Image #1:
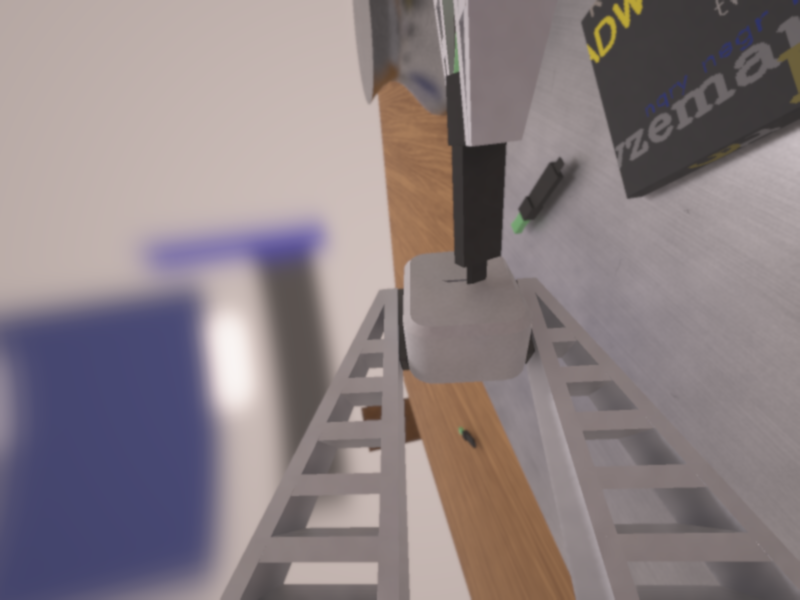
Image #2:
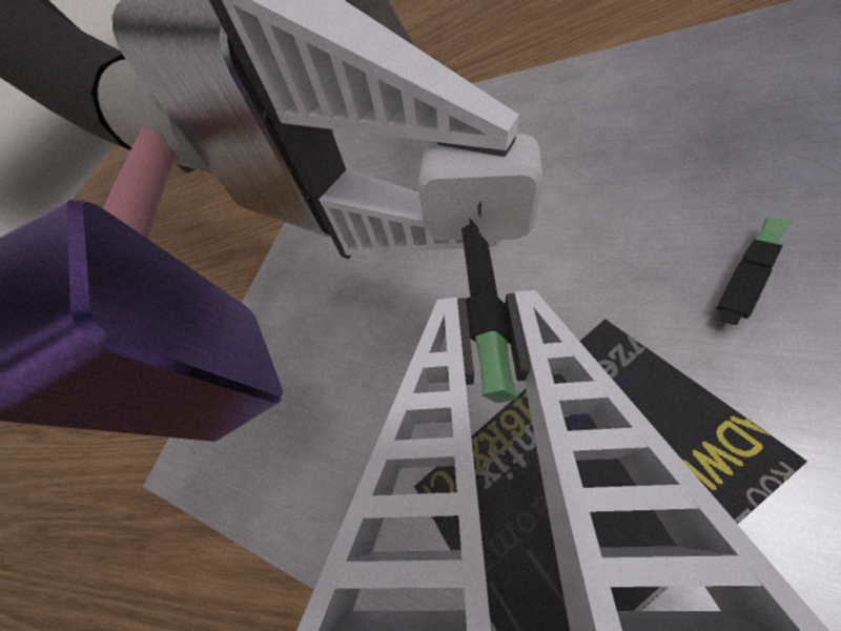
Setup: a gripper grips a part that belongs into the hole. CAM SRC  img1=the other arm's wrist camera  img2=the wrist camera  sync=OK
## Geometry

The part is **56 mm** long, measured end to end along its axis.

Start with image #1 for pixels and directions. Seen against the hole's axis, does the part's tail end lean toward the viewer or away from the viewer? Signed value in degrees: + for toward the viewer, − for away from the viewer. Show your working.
If it were straight, the part would be seen about 57° from end-on
It's seen about 65° from end-on
Its tail end leans 65 - 57 = 8° away from the viewer, so its tip points toward the viewer
=> -8
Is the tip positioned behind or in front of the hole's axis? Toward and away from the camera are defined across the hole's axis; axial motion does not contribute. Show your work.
Image #1: tip at (477, 281), hole at (456, 280)
Image #2: tip at (473, 223), hole at (479, 209)
Let g be the gap along the axis, d the offset away from image #1's camera, and s the offset to the right in image #1
s ≈ 5.1 mm
In image #1 it looks -0.3 mm out along the axis: 0.84 g + 0.55 d - 0.02 s = -0.3
In image #2 it looks -1.8 mm across the axis (right is positive): 0.99 d - 0.14 s = -1.8
Solving: g = 0.5 mm, d = -1.1 mm
=> In front
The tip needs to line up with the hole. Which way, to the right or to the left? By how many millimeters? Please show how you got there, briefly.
Tip at (477, 281), hole at (456, 280)
Gap along the axis ≈ 0.5 mm
Pushed straight in, it lands at (477, 283)
Its miss has a component of 21.6 px to the right
Scale that way ≈ 4.21 px/mm
Offset = 21.6 / 4.21 = 5.1 mm
=> Left, 5.1 mm
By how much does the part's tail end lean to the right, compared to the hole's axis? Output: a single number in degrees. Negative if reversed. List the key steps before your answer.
Tip at (477, 281)
20 mm back along its center line: (478, 194)
If it were straight, that would be at (481, 198)
The difference has a component of 2.6 px to the left
At about 5.03 px/mm, that's 2.6 / 5.03 = 0.5 mm
Its tail end leans asin(0.5 / 20) = 1° that way, so its tip points to the right
=> -1
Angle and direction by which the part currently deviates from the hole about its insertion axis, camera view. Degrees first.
29° counterclockwise
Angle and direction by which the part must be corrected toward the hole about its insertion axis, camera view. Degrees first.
29° clockwise
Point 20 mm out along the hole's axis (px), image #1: (456, 200)
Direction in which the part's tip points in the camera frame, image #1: [0.11, 0.88, 0.47]
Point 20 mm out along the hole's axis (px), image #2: (477, 261)
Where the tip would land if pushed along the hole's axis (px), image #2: (473, 222)
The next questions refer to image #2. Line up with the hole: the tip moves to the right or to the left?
Right
